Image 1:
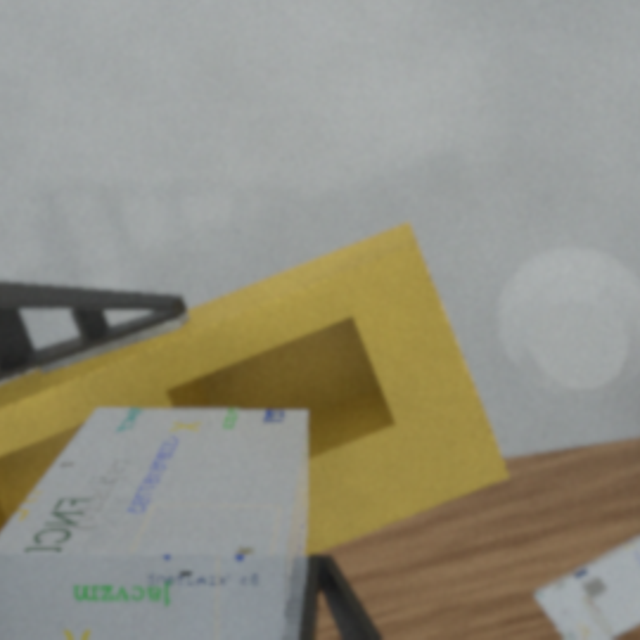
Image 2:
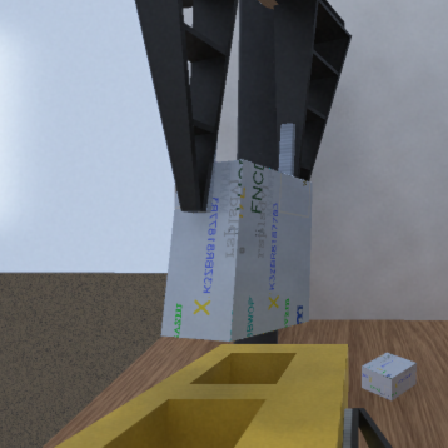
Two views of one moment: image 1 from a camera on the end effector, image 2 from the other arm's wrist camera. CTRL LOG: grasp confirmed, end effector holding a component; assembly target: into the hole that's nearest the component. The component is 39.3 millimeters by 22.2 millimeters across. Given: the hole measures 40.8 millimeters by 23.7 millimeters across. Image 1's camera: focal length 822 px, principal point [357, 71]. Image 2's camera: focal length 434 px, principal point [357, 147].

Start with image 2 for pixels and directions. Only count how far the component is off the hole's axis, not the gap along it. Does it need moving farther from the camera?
Yes.

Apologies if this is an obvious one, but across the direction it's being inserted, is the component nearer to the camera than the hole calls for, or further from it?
nearer

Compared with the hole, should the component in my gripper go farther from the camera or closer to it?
It should go farther from the camera.

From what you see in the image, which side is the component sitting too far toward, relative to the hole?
The left
